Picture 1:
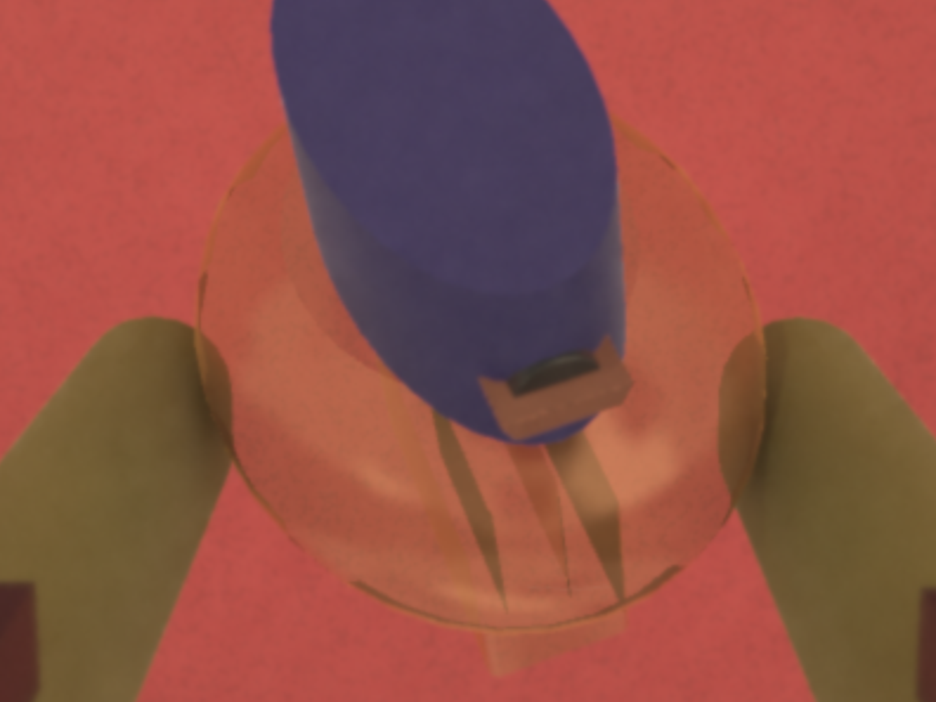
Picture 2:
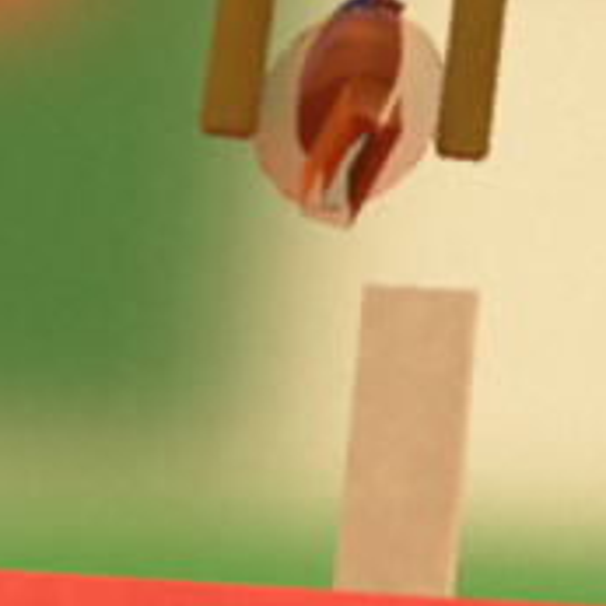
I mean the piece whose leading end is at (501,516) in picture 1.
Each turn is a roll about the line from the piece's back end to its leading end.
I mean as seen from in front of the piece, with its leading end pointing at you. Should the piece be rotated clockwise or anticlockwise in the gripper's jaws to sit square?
Anticlockwise
